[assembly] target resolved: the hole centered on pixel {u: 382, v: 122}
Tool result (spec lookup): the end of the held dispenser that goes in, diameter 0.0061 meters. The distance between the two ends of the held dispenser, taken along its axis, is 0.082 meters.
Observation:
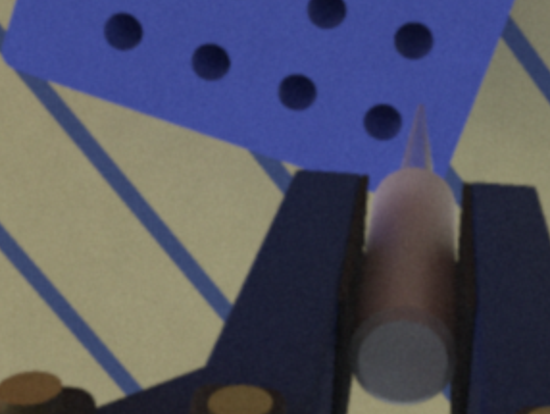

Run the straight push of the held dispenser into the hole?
No. Move the held dispenser 6 mm left and 7 mm farther from the camera. Then slide it straight in.
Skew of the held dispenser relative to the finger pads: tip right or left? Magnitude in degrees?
0 deg
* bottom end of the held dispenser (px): (421, 107)
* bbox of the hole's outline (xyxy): [363, 103, 402, 140]
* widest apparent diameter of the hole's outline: 39 px
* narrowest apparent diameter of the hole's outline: 37 px
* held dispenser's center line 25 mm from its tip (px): (417, 160)
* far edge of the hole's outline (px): (381, 140)
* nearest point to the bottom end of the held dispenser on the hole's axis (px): (380, 141)
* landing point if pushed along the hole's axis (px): (422, 89)
